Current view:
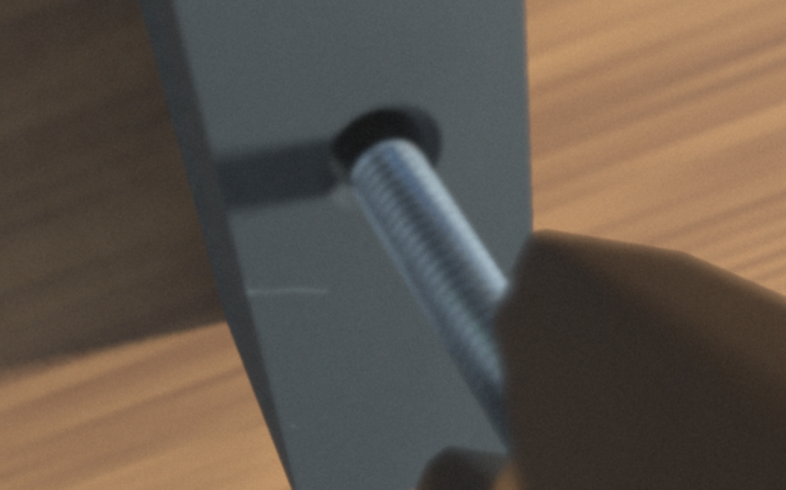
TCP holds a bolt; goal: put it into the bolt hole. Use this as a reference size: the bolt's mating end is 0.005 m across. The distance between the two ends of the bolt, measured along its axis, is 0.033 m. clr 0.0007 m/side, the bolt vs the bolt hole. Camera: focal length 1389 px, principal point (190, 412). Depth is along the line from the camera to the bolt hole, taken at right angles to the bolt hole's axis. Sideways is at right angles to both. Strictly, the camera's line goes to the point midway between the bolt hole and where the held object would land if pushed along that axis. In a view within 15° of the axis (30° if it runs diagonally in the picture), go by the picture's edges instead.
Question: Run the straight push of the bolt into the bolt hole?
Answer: Yes. It's lined up and straight, so push it straight in.
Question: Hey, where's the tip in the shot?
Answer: (385, 170)
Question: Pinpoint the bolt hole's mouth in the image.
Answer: (380, 158)
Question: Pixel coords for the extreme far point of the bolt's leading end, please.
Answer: (399, 194)
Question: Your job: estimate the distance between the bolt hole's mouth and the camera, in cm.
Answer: 9.5 cm
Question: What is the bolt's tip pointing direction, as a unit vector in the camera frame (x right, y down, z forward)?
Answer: [-0.24, -0.67, 0.70]
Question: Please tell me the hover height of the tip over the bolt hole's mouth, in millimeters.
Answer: 1.4 mm
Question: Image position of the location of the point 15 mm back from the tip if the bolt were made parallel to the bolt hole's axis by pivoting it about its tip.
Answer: (469, 318)
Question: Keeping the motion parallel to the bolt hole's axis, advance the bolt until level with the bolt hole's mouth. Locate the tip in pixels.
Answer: (378, 158)
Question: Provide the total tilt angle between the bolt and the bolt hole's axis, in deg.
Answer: 2 degrees
